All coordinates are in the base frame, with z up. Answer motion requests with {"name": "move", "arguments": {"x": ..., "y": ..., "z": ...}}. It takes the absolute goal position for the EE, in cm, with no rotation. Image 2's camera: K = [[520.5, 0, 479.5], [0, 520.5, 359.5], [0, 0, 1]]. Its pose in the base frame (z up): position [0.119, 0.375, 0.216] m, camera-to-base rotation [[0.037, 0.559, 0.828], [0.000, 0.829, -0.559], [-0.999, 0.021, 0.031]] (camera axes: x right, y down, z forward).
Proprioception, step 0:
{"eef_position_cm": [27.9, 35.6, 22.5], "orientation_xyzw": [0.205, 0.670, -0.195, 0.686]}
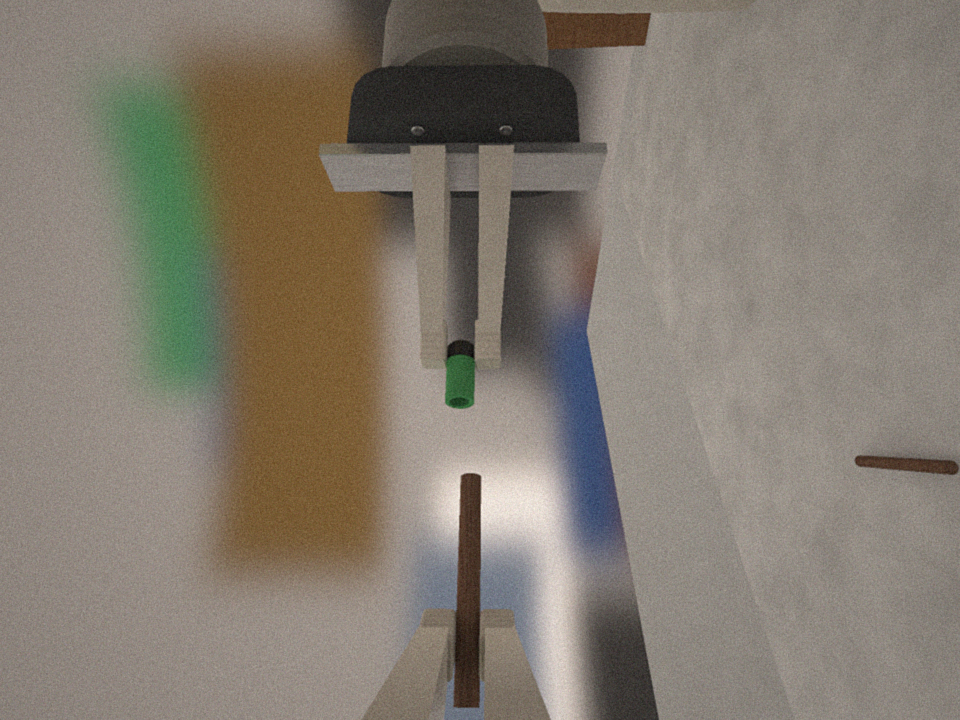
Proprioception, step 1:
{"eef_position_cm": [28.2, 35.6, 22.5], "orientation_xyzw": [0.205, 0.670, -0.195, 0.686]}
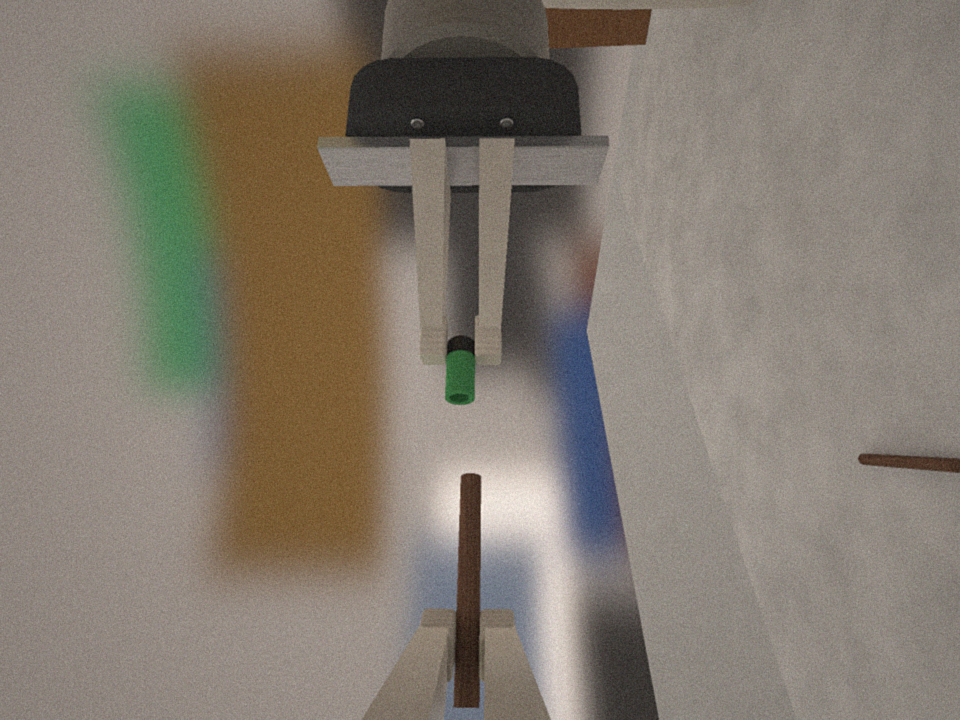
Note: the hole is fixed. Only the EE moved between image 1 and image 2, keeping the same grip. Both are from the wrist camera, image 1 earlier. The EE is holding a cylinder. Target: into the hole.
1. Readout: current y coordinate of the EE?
35.6
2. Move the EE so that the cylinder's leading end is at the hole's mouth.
{"name": "move", "arguments": {"x": 28.1, "y": 32.8, "z": 22.9}}
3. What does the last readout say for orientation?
[0.205, 0.670, -0.195, 0.686]
